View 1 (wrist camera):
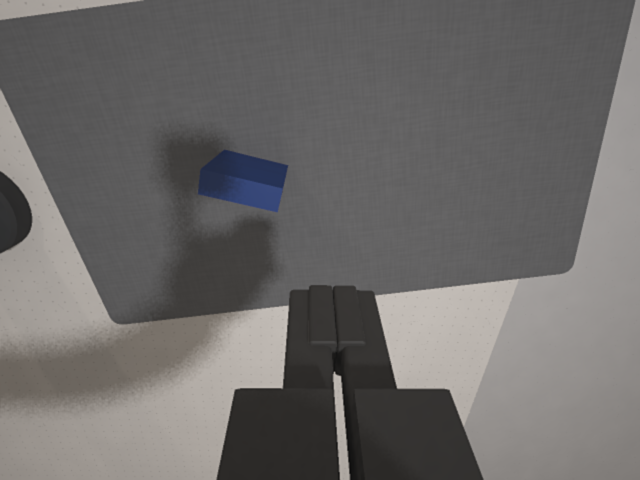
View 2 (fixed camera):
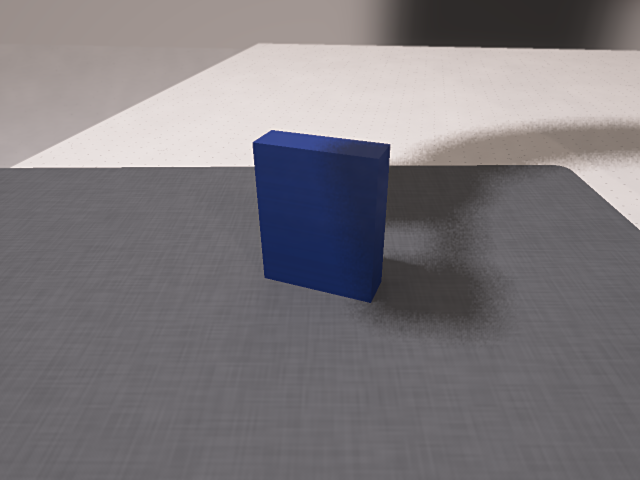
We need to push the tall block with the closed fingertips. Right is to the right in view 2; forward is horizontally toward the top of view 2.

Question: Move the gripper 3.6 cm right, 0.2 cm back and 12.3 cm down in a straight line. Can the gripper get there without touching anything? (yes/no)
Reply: yes
